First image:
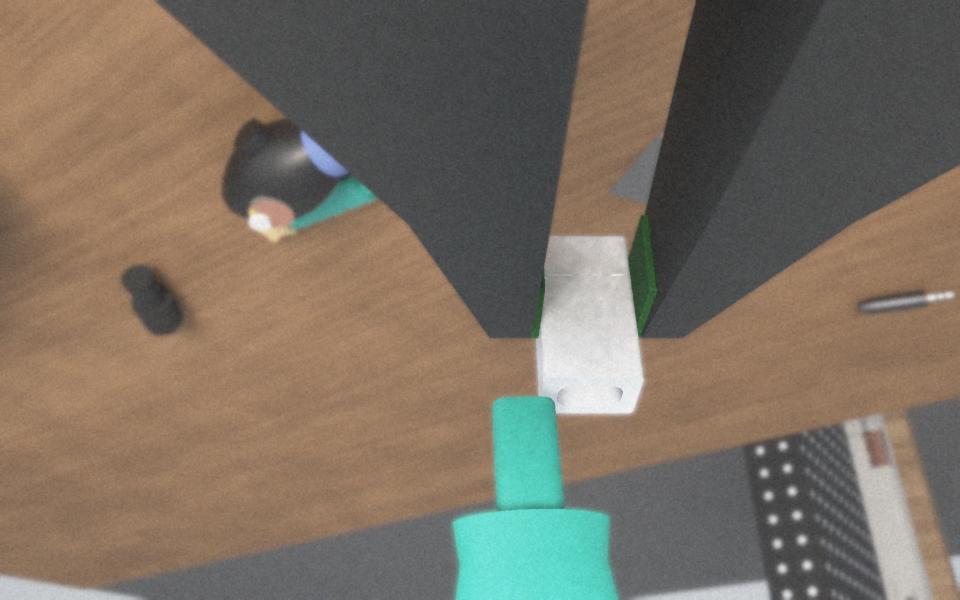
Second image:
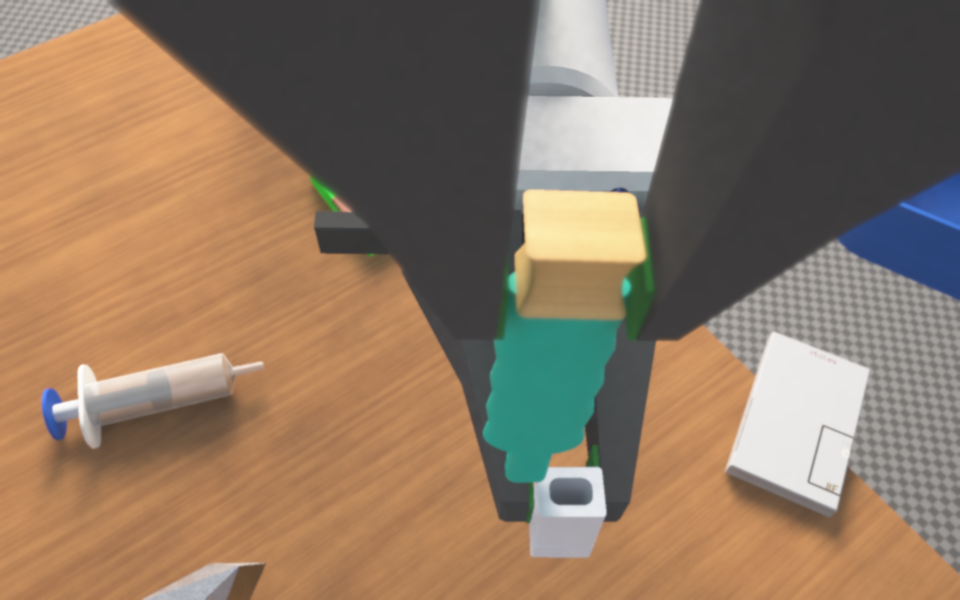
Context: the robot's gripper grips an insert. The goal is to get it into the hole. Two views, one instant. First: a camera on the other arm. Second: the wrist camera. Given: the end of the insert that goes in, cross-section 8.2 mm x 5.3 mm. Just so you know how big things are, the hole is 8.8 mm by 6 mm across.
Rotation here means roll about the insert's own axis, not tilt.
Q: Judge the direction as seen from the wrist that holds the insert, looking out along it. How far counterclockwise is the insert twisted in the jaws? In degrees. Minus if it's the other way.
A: 0
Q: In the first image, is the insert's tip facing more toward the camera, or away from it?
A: Away
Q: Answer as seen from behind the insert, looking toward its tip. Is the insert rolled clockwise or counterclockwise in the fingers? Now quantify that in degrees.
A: 0°
